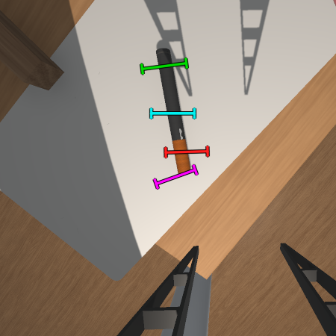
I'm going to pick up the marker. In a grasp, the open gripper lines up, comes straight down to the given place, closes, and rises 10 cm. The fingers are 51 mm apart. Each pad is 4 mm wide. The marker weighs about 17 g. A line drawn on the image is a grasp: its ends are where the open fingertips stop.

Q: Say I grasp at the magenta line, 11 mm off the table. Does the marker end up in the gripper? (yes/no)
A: no
